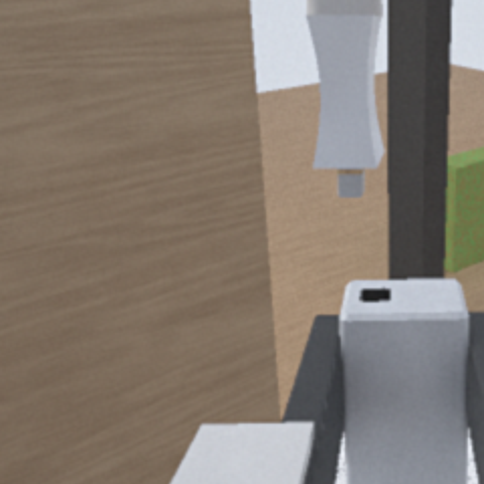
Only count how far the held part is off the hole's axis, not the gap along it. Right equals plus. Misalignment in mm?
-4.4 mm

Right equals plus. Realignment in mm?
4.4 mm

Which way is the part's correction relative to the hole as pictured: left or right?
Right
